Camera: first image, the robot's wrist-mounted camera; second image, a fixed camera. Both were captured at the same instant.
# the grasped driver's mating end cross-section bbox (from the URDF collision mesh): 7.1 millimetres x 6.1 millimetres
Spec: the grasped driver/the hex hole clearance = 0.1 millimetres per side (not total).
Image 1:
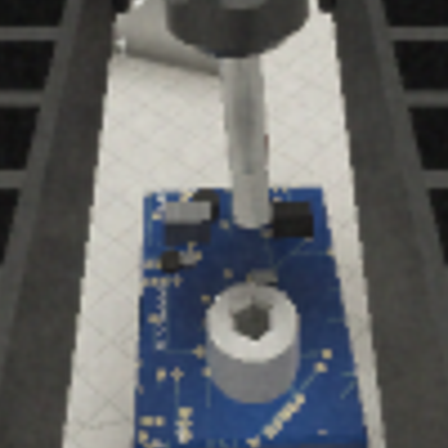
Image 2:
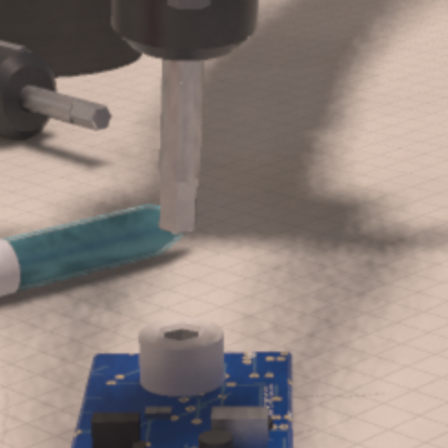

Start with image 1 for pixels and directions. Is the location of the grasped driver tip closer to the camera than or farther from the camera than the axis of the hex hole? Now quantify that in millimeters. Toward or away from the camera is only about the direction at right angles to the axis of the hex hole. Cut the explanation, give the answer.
farther, 1.0 mm
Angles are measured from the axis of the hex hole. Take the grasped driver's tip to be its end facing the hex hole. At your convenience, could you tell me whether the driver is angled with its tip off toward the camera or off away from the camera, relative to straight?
Toward
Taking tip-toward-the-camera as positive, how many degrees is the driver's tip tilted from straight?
8 degrees
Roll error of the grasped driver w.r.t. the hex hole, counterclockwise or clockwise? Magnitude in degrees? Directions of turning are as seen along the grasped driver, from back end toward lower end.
Can't tell exactly from this view: probably between 22° clockwise and 8° counterclockwise. A closer look or another angle would help.
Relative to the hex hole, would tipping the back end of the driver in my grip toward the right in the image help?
Yes
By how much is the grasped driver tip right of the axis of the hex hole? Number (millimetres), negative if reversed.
0.0
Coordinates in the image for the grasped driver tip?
(252, 218)
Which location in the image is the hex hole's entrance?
(252, 318)
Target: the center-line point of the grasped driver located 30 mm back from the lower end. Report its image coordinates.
(240, 50)
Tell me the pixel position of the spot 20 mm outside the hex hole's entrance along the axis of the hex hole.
(252, 223)
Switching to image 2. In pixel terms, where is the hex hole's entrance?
(181, 331)
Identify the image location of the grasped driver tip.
(177, 226)
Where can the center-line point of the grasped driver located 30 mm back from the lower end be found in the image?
(183, 60)
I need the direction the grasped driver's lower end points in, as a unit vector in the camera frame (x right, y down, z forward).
[0.00, 0.78, 0.62]
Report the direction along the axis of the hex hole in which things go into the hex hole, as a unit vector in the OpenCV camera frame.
[0.05, 0.86, 0.50]
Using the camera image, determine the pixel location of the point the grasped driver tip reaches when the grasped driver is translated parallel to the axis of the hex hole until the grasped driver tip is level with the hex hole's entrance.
(180, 333)
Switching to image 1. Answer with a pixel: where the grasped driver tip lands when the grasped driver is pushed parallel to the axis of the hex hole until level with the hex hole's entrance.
(252, 313)
